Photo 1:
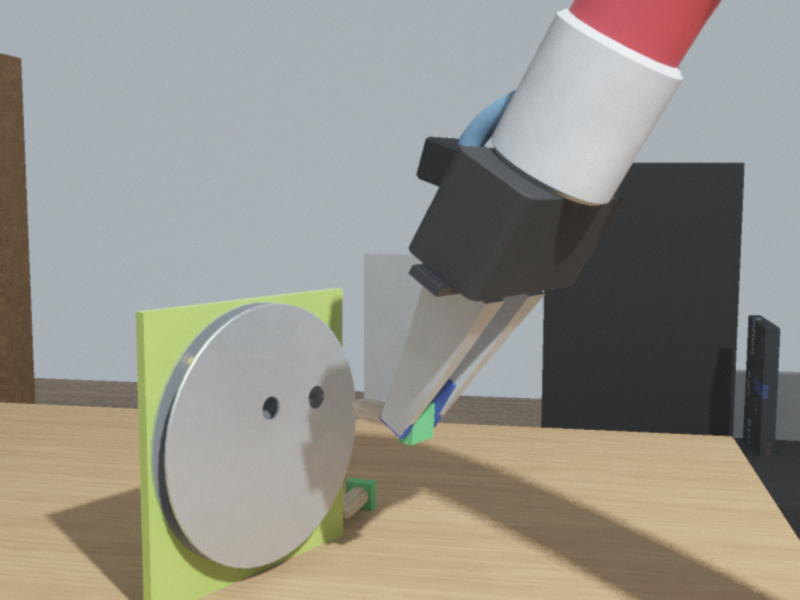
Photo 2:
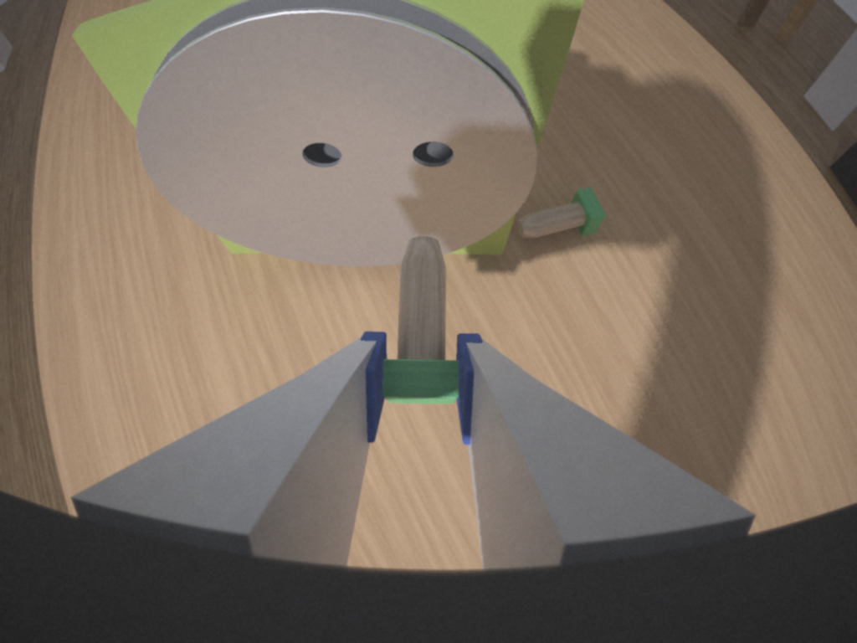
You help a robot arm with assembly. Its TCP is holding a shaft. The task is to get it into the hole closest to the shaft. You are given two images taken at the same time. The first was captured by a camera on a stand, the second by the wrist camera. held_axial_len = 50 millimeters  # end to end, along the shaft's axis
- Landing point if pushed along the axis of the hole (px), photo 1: (313, 399)
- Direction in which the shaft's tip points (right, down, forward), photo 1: [-0.80, -0.13, 0.59]
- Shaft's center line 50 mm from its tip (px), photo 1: (423, 424)
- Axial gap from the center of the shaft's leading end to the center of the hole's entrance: 35.4 mm
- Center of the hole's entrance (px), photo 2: (433, 154)
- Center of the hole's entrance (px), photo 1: (316, 397)
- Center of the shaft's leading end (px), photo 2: (423, 242)
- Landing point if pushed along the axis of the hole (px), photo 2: (425, 156)

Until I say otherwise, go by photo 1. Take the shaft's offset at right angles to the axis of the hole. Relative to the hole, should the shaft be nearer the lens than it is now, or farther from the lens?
Farther

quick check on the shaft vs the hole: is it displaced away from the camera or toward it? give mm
toward the camera, 2.1 mm
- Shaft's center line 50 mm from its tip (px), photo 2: (420, 400)
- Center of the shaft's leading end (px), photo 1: (356, 407)

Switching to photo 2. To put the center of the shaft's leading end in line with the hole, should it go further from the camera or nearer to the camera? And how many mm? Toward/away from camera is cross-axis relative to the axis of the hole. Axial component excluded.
Nearer, 1.2 mm
